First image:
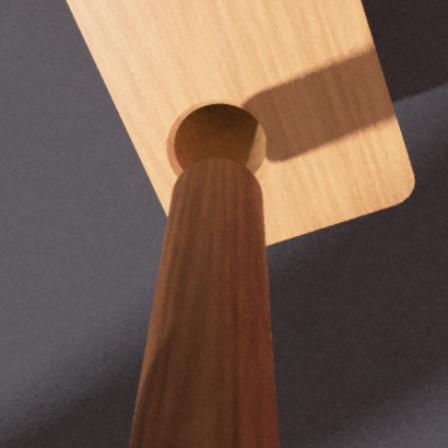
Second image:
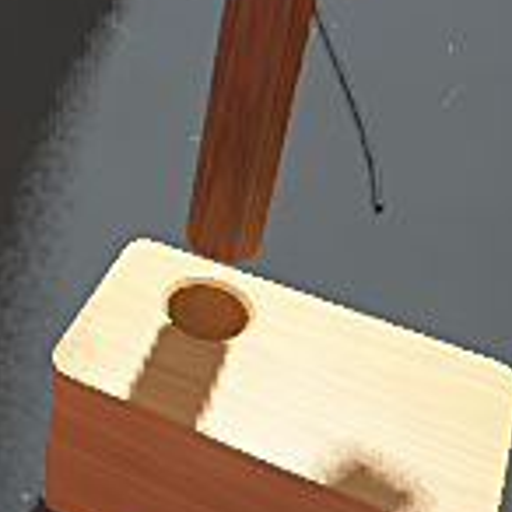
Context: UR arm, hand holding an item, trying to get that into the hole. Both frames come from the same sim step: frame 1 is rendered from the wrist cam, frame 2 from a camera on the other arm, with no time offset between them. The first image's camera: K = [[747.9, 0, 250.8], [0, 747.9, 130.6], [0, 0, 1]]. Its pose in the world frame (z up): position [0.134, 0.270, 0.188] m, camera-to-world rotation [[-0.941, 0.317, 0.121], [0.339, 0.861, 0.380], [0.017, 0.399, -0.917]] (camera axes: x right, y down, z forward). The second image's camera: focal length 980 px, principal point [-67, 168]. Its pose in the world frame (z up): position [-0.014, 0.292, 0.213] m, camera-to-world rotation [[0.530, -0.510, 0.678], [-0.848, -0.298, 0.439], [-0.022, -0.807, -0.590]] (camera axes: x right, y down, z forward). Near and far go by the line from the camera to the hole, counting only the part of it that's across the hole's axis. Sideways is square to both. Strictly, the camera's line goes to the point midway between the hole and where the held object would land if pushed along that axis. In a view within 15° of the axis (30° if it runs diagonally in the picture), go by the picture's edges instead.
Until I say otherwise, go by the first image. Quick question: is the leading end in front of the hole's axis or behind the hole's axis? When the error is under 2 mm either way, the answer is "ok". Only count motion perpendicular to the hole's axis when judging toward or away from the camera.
ok
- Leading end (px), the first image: [217, 199]
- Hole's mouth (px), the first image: [220, 149]
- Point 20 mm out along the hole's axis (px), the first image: [217, 196]
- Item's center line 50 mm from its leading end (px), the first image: [206, 409]
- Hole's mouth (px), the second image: [207, 307]
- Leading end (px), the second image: [222, 237]
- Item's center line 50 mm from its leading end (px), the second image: [262, 37]
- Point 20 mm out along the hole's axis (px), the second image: [220, 242]
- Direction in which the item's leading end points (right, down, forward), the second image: [0.02, 0.81, 0.59]
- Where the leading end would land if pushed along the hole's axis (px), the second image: [208, 308]
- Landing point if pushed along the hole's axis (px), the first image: [219, 148]
